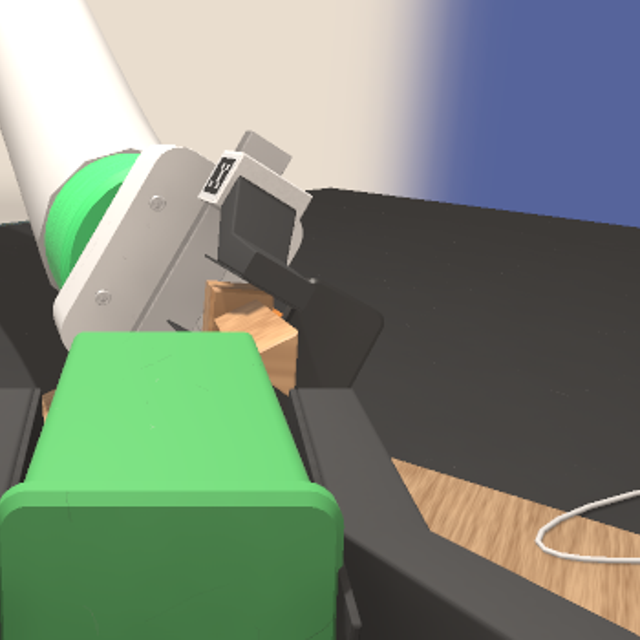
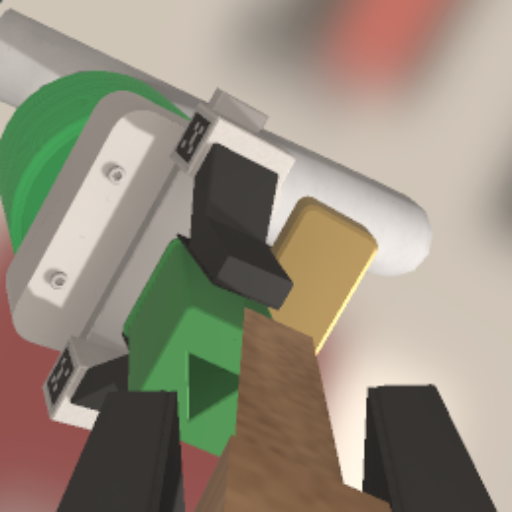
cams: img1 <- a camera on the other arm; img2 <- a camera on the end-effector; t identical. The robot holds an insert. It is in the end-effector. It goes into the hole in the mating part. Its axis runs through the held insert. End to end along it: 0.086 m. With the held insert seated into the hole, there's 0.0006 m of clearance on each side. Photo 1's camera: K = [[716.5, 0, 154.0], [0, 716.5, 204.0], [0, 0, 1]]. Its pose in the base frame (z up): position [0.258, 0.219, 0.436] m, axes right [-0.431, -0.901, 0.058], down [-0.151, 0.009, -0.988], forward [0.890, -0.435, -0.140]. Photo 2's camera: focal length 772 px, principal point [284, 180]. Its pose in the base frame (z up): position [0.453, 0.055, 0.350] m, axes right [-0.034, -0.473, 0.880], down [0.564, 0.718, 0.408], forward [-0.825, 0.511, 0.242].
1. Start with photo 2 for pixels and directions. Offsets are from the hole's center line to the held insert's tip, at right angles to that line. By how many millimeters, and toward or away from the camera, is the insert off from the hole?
16.9 mm toward the camera.

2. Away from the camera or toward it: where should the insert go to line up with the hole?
Away from it

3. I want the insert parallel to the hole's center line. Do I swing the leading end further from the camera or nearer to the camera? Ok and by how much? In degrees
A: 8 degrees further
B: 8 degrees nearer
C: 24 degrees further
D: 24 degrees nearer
B

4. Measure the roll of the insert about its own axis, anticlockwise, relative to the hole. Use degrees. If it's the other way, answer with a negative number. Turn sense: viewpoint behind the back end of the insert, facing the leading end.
4

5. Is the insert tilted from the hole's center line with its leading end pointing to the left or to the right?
Right

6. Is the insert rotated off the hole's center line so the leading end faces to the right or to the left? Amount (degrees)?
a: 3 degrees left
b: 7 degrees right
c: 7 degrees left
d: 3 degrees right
b

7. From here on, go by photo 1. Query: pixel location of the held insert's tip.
[276, 364]

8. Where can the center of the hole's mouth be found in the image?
[163, 408]

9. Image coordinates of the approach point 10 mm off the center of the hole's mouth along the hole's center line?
[163, 382]

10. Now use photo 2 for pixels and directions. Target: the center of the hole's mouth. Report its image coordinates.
[209, 385]

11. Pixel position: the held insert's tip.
[269, 340]

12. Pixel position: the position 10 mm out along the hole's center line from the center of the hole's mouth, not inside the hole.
[214, 409]

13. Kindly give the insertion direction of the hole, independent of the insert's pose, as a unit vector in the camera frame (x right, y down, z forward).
[-0.19, -0.20, 0.96]

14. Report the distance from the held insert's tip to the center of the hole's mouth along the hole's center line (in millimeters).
24.7 mm

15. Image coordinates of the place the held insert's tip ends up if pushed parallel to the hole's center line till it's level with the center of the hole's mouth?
[248, 291]

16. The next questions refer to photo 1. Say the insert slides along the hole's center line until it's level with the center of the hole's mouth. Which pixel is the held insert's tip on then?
[303, 426]

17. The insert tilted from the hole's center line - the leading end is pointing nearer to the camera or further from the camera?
Nearer

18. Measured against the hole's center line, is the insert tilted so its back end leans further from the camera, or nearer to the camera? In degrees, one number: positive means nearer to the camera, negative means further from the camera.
-10
